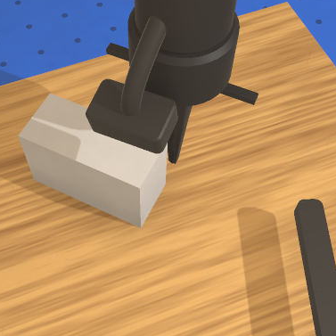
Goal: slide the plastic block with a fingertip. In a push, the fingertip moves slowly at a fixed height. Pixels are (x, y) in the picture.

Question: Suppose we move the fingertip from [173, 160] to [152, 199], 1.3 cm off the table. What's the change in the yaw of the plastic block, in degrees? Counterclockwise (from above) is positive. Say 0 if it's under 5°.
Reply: -23
